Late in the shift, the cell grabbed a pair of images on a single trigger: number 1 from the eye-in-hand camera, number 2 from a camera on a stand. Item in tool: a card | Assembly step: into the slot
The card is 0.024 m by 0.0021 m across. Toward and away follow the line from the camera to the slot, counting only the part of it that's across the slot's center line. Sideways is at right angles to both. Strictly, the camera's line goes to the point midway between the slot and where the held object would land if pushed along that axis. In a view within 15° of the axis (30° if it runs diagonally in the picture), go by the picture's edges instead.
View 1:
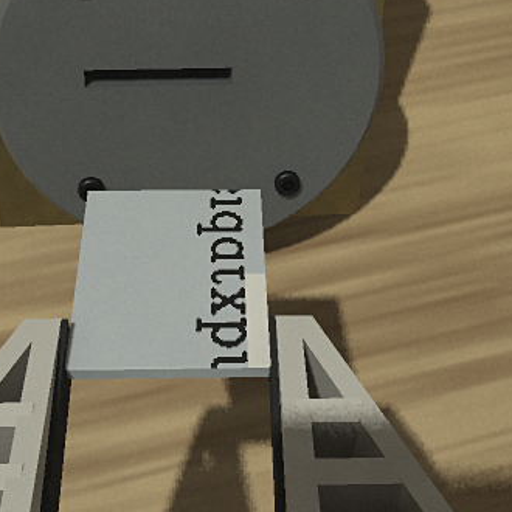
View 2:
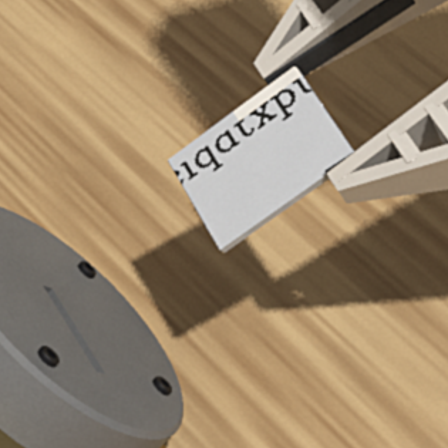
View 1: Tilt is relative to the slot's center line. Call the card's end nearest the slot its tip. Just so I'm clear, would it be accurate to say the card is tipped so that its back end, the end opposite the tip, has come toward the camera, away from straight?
No
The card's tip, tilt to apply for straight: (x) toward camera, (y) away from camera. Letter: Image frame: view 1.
y
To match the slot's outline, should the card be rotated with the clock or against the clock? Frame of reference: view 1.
with
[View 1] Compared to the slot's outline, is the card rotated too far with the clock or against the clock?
against
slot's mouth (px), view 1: (158, 77)
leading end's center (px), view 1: (174, 194)
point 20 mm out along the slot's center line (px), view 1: (167, 133)
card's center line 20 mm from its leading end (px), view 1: (171, 299)
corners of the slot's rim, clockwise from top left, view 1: (83, 70), (232, 67), (231, 84), (84, 87)
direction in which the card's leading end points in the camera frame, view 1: [-0.03, -0.70, 0.71]
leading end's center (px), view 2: (195, 206)
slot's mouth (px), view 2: (73, 328)
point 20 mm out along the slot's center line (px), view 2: (136, 264)
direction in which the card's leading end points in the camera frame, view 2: [-0.77, 0.57, 0.29]
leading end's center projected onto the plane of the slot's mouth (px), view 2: (75, 330)
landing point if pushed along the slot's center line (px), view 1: (157, 79)
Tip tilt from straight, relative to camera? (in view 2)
4° toward the camera.
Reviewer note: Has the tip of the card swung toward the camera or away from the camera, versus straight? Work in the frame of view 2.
The tip has swung 4° toward the camera.
